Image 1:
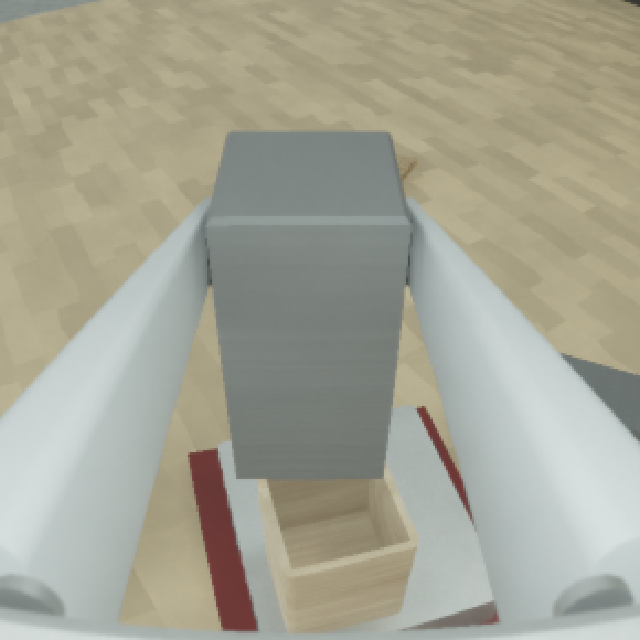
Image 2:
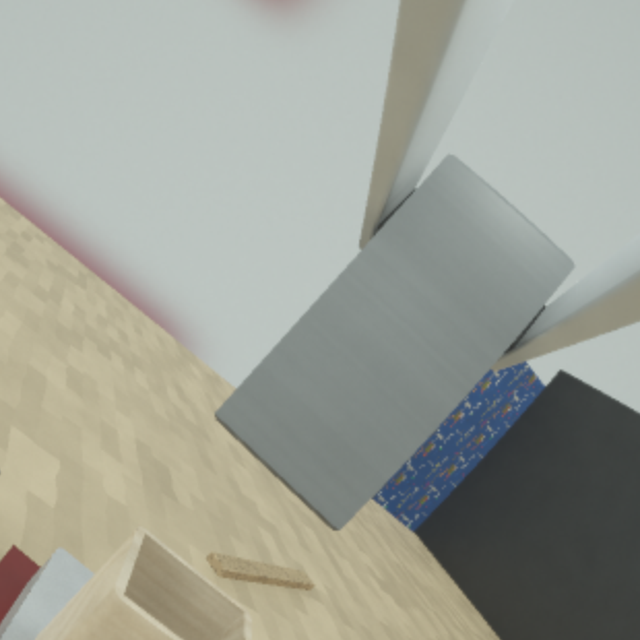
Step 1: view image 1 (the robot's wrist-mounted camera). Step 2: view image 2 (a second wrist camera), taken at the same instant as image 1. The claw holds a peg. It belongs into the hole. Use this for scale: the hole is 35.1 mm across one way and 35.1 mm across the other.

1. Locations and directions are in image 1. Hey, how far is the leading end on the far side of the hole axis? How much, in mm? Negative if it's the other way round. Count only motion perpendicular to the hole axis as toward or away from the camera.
-2.1
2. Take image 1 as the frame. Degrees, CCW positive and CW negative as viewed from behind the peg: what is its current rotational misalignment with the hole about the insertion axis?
-14.6°
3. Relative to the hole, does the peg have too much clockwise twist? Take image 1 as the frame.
Yes.
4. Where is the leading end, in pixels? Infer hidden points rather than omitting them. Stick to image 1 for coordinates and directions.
(309, 426)
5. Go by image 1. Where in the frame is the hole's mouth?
(335, 507)
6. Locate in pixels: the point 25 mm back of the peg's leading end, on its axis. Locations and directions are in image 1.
(309, 357)
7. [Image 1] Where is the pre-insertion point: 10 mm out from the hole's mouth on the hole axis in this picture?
(336, 488)
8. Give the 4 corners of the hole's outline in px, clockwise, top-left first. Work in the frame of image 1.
(264, 473), (373, 450), (410, 540), (291, 569)
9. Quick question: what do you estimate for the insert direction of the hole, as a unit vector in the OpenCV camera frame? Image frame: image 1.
[0.00, 0.83, 0.55]
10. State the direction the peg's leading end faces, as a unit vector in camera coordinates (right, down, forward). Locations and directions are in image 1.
[0.00, 0.83, 0.55]
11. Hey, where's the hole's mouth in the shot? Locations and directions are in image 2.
(191, 604)
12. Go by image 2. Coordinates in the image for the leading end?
(283, 466)
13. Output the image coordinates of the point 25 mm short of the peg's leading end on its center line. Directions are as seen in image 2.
(359, 384)
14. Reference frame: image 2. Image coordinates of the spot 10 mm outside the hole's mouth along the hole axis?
(218, 577)
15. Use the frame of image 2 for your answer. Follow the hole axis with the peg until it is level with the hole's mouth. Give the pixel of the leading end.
(167, 585)
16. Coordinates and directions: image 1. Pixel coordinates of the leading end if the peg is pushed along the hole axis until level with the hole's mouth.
(310, 512)
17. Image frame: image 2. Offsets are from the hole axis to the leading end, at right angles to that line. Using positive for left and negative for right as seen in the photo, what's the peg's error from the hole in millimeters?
+7.4 mm
